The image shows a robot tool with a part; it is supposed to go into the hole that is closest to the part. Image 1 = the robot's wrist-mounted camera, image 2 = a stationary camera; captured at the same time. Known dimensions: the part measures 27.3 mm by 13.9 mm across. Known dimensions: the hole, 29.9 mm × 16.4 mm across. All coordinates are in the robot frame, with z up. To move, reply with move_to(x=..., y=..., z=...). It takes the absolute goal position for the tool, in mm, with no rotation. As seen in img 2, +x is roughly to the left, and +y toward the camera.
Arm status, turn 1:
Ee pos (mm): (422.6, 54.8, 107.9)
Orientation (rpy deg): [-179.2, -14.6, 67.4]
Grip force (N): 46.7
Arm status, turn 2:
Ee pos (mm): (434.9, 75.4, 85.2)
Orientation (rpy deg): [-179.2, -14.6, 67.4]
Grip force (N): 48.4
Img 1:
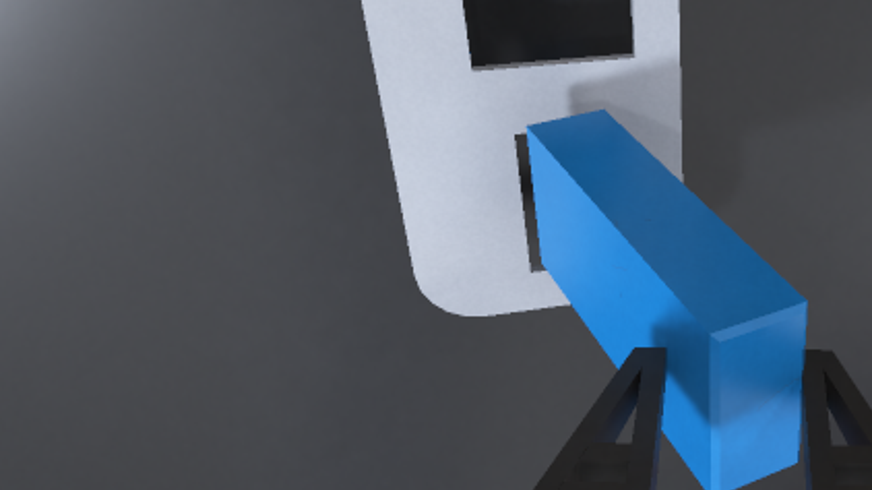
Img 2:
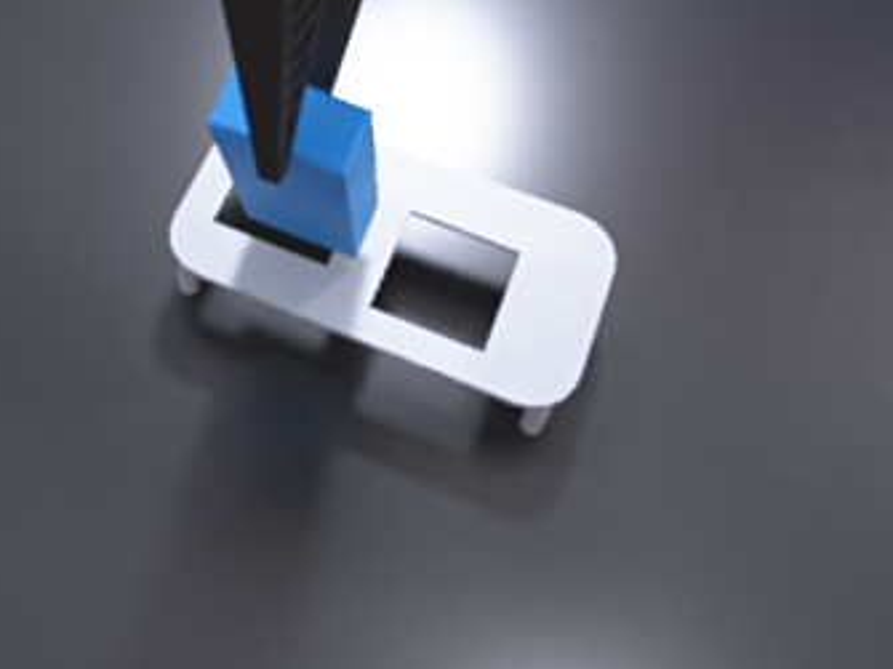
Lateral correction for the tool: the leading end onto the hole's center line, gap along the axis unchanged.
move_to(x=442.1, y=72.2, z=85.2)
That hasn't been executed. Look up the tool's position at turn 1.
(422.6, 54.8, 107.9)
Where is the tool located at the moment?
(434.9, 75.4, 85.2)
